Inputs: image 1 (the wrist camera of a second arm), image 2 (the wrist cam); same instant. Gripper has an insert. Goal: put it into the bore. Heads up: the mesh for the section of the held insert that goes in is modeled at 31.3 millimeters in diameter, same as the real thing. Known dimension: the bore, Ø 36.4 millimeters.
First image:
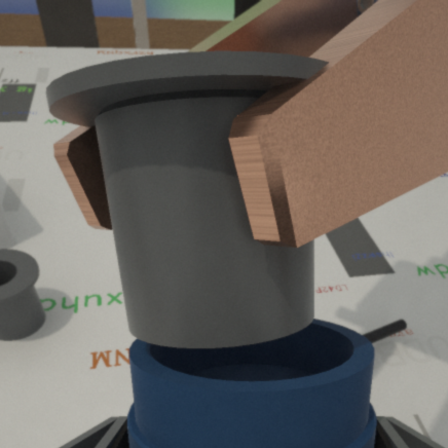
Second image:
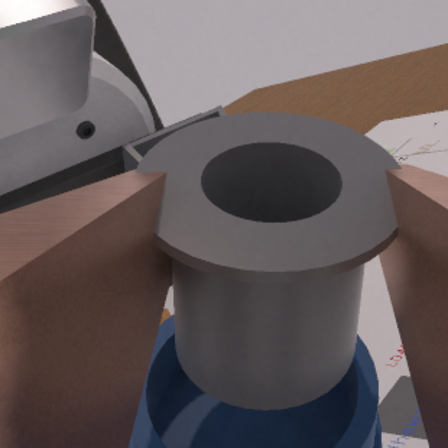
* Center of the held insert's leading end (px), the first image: (222, 317)
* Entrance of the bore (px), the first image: (251, 342)
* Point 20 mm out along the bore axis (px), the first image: (251, 227)
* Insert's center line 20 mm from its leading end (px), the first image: (212, 192)
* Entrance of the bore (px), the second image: (252, 381)
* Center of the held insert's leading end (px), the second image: (265, 335)
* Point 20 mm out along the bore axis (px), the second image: (251, 297)
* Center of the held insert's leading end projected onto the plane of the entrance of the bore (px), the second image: (265, 356)
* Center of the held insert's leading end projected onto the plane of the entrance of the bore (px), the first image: (223, 346)
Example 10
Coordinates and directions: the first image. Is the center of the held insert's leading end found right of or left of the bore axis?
Left
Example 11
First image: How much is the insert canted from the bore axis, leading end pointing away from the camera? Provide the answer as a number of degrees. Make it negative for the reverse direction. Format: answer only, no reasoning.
1
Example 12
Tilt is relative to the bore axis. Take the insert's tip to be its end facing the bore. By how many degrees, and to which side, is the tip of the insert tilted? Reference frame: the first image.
3° to the right
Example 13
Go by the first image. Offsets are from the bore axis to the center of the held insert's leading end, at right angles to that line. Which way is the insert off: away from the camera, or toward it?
toward
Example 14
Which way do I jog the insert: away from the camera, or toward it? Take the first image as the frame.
away
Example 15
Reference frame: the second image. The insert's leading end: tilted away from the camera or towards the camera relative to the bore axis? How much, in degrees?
3° towards
